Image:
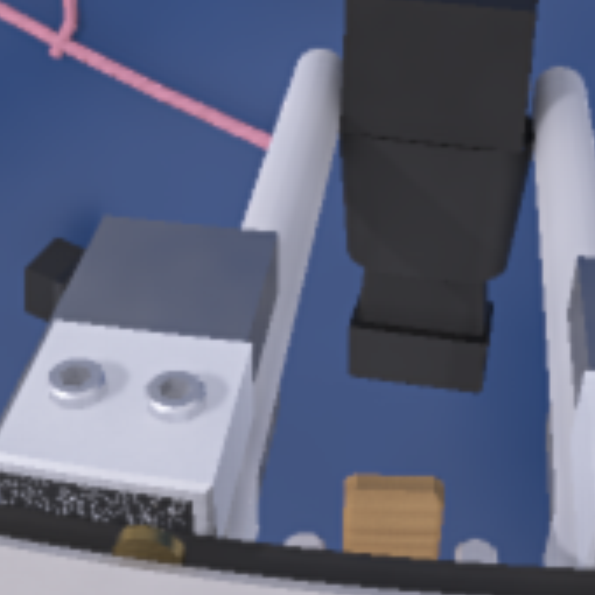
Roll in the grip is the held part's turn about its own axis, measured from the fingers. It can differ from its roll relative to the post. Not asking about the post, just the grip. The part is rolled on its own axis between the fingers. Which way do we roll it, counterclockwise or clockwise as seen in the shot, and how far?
Counterclockwise, 5.3°
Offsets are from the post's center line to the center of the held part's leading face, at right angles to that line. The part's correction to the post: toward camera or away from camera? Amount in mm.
Toward camera, 2.0 mm.
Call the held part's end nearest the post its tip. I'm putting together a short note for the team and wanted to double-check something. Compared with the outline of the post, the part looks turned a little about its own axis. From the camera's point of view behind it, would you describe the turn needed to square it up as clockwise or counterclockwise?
Counterclockwise
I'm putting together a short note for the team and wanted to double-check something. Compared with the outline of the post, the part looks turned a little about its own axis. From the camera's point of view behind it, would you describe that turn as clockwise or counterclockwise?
Clockwise
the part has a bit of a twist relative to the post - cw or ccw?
cw
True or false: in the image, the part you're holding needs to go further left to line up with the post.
True
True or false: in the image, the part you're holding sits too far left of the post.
False
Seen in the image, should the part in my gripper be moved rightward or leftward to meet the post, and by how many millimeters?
Leftward, 2.3 mm
